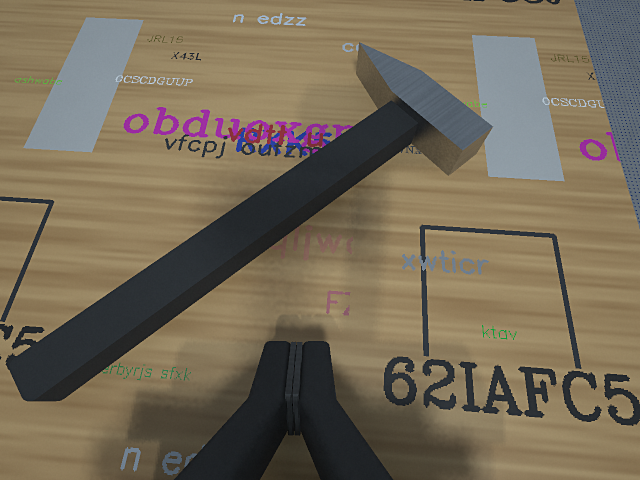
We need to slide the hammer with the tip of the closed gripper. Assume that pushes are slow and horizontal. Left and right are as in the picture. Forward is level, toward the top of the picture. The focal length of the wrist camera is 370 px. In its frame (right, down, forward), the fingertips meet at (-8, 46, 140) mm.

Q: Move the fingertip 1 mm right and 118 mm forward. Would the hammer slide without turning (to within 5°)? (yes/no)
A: no

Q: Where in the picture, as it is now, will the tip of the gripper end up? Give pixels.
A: (305, 115)

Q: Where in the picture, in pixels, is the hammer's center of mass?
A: (399, 126)
